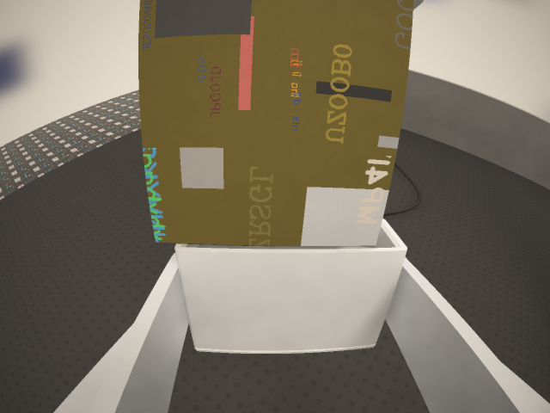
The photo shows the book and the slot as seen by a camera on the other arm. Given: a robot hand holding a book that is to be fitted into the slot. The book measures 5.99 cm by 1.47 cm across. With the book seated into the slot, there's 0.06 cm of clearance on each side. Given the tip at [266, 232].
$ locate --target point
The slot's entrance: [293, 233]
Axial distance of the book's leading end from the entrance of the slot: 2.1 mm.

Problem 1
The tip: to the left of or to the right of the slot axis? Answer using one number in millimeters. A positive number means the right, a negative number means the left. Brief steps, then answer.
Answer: Tip at [266, 232], slot at [293, 233]
Gap along the axis ≈ 2.1 mm
Pushed straight in, it lands at [266, 239]
Its miss has a component of 26.3 px to the left
Scale that way ≈ 3.44 px/mm
Offset = 26.3 / 3.44 = 7.6 mm
=> -7.6

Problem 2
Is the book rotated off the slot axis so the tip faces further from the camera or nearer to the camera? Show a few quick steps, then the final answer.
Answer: If it were straight, the book would be seen about 61° from end-on
It's seen about 59° from end-on
Its back end leans 61 - 59 = 2° nearer to the camera, so its tip points further from the camera
=> Further

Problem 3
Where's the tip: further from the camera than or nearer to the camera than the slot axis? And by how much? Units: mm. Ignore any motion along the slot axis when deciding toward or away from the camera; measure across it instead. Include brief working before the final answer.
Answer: Tip at [266, 232], slot at [293, 233]
Gap along the axis ≈ 2.1 mm
Pushed straight in, it lands at [266, 239]
Its miss has a component of 7.1 px nearer to the camera
Scale that way ≈ 1.69 px/mm
Offset = 7.1 / 1.69 = 4.2 mm
=> Nearer, 4.2 mm

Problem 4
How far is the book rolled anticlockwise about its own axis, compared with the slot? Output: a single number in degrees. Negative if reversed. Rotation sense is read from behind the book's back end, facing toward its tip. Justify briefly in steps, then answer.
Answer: Across its tip, its midline runs from [164, 229] to [366, 233]
Matched to the slot, that would run from [164, 228] to [366, 234]
So it's rolled about 1° anticlockwise
=> 1

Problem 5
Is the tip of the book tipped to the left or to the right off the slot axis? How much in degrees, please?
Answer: Left, 1°

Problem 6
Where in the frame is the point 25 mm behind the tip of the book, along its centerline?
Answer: [270, 145]

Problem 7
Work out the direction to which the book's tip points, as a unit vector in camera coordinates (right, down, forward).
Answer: [-0.05, 0.90, 0.44]

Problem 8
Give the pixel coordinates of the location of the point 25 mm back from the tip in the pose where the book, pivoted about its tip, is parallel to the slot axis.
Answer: [268, 144]
